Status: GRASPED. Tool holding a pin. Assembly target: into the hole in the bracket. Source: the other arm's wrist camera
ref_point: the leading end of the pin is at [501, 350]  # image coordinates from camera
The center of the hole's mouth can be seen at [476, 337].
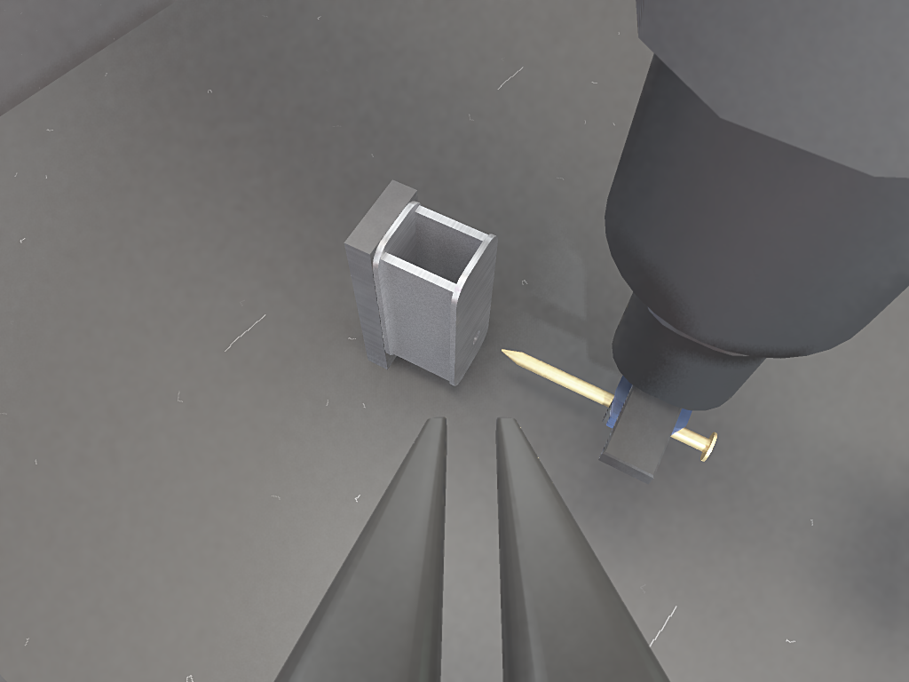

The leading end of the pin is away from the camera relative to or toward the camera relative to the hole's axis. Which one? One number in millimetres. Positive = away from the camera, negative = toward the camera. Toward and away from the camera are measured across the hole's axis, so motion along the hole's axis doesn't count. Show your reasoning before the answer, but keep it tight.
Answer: Leading end at [501, 350], hole at [476, 337]
Gap along the axis ≈ 10.6 mm
Pushed straight in, it lands at [476, 338]
Its miss has a component of 0.1 px away from the camera
Scale that way ≈ 0.52 px/mm
Offset = 0.1 / 0.52 = 0.2 mm
Answer: 0.2
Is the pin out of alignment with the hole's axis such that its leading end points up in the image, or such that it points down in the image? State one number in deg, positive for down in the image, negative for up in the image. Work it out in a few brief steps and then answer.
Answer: Leading end at [501, 350]
50 mm back along its center line: [629, 409]
If it were straight, that would be at [629, 409]
The difference has a component of 0.0 px down in the image
At about 2.85 px/mm, that's 0.0 / 2.85 = 0.0 mm
Its tail end leans asin(0.0 / 50) = 0° that way
Answer: 0
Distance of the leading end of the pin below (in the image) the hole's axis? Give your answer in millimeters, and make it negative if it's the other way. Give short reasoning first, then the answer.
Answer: Leading end at [501, 350], hole at [476, 337]
Gap along the axis ≈ 10.6 mm
Pushed straight in, it lands at [476, 338]
Its miss has a component of 0.7 px down in the image
Scale that way ≈ 2.71 px/mm
Offset = 0.7 / 2.71 = 0.3 mm
Answer: 0.3
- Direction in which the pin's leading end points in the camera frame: [-0.88, -0.42, 0.21]
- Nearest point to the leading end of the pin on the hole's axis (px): [502, 349]
